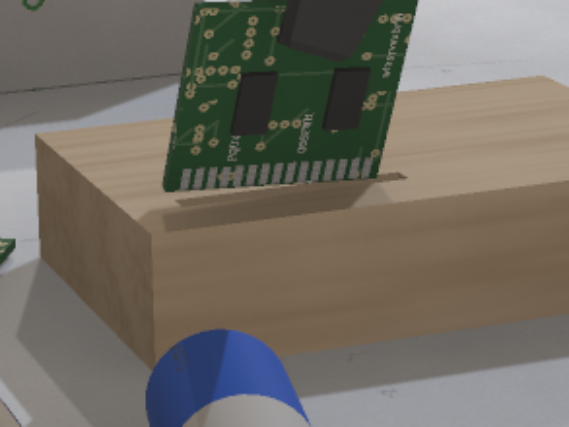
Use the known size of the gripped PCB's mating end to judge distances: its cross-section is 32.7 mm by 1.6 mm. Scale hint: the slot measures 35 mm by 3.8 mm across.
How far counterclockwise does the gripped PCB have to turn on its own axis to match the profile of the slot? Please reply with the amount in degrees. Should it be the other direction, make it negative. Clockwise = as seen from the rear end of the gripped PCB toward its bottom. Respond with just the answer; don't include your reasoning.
0
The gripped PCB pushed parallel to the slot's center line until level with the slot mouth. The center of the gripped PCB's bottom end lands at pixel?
(270, 191)
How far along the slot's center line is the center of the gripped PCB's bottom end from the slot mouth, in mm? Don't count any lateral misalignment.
1 mm
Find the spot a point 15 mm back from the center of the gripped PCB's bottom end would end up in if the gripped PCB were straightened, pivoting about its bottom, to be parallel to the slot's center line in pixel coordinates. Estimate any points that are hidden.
(268, 82)
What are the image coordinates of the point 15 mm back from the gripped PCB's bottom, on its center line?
(288, 96)
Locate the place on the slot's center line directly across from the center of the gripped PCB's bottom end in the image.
(292, 180)
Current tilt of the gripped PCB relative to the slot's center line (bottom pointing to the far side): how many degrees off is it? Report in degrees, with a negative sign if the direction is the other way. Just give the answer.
+19
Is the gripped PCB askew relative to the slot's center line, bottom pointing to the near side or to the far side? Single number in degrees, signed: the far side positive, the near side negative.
+19
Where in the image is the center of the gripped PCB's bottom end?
(270, 182)
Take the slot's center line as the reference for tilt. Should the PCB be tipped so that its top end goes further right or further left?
left
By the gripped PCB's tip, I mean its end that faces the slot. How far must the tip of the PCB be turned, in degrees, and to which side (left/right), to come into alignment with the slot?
11 degrees, right
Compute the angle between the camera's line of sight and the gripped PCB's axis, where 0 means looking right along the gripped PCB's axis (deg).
56
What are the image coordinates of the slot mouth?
(292, 189)
